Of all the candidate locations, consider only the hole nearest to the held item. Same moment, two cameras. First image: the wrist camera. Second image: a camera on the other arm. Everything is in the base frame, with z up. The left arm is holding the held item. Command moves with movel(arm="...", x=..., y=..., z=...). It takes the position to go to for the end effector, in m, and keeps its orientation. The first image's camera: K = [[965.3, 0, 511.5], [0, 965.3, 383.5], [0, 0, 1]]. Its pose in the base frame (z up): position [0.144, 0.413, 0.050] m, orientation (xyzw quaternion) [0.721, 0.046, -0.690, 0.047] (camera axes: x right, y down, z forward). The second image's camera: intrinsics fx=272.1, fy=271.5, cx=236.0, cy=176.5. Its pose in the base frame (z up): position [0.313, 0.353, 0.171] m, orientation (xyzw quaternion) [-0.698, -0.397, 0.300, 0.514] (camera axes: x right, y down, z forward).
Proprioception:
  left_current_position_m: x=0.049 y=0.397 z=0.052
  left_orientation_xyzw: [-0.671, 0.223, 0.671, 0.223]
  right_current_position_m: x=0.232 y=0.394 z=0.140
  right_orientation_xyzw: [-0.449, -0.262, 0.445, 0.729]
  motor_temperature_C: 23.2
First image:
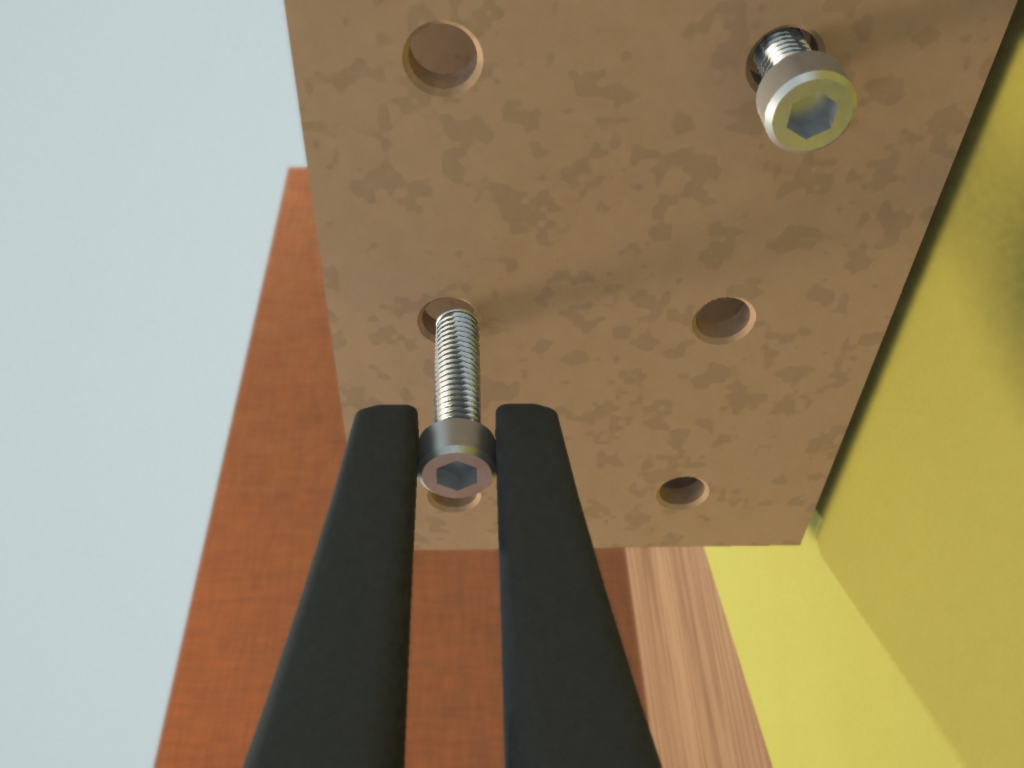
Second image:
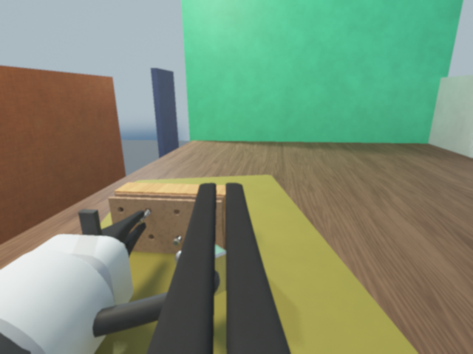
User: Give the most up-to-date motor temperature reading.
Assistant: 23.2 C

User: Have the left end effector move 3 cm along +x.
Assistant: movel(arm="left", x=0.079, y=0.397, z=0.052)
